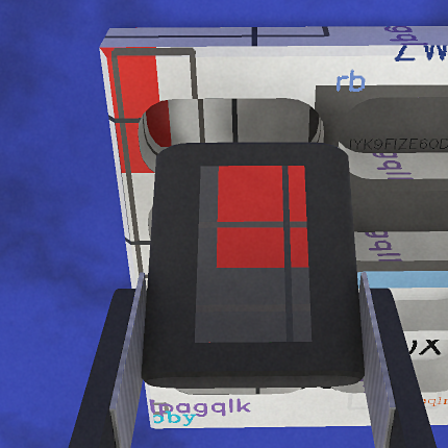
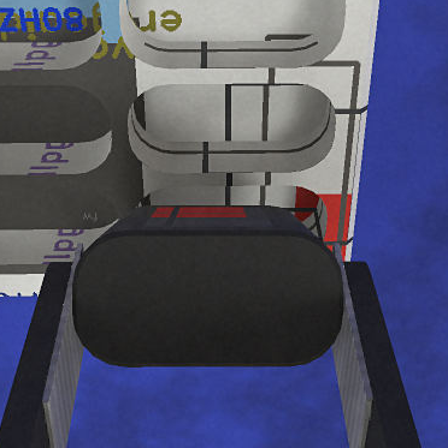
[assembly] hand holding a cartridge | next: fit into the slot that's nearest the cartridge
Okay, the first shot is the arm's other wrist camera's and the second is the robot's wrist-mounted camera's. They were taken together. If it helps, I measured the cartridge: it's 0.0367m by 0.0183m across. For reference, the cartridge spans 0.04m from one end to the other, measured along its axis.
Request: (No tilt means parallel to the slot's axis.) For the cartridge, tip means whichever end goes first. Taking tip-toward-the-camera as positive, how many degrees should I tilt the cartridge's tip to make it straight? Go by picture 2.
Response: 34 degrees
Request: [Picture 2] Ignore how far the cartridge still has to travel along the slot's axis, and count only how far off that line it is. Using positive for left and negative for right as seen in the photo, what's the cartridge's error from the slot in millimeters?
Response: +4.3 mm
